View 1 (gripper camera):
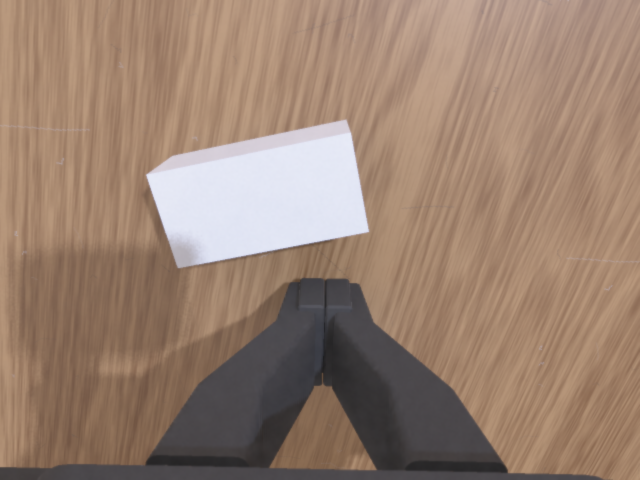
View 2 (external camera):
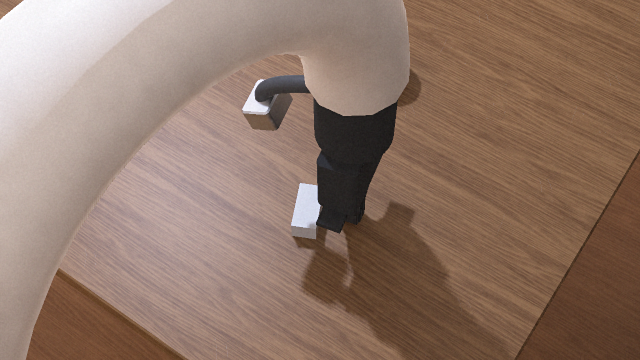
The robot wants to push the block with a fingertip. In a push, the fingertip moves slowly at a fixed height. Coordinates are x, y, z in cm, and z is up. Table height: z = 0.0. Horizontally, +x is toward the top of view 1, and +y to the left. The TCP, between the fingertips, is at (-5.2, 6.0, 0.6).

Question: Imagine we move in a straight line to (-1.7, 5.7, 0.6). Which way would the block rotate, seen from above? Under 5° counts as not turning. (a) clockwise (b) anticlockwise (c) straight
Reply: b

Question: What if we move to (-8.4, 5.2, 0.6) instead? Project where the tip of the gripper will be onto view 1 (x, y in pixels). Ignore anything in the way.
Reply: (350, 407)

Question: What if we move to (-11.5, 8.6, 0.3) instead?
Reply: (245, 477)
